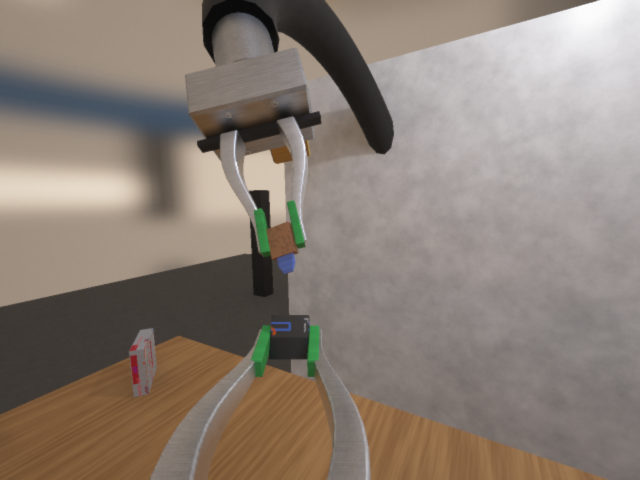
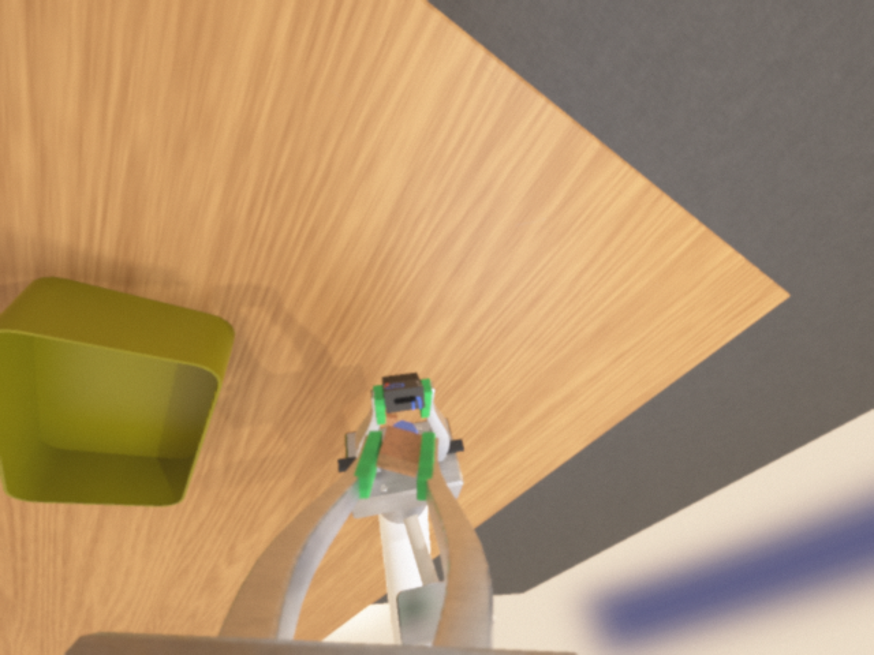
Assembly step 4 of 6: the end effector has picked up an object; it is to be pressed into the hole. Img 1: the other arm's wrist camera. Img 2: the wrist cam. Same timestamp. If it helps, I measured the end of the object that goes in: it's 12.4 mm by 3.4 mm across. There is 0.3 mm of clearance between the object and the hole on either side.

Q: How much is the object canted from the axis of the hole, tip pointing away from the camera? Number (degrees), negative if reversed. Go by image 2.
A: 0
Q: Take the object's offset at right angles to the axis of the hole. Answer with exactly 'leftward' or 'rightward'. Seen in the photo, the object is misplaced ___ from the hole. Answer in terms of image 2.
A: leftward
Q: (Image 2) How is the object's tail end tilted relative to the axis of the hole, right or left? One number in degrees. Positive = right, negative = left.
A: -14
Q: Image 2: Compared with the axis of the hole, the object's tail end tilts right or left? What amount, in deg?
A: left, 14°
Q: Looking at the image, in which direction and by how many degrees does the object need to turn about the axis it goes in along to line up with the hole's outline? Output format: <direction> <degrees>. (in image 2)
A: counterclockwise 20
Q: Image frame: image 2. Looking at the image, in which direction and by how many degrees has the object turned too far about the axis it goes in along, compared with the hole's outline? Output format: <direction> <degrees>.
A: clockwise 20
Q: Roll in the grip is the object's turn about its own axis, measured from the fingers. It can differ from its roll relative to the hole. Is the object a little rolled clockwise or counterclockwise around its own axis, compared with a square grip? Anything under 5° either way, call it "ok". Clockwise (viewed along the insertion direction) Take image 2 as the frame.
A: clockwise
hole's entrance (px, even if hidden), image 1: (291, 316)
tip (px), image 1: (288, 272)
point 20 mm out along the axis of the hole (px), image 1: (292, 284)
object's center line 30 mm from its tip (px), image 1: (279, 230)
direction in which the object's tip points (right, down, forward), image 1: [0.24, 0.92, -0.32]
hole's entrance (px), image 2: (405, 400)
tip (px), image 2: (406, 423)
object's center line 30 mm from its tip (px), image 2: (398, 461)
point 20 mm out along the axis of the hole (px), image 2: (409, 415)
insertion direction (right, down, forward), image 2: [-0.20, -0.23, 0.95]
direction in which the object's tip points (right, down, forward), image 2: [0.03, -0.29, 0.96]
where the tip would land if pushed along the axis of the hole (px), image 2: (400, 400)
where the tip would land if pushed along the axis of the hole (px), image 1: (286, 316)
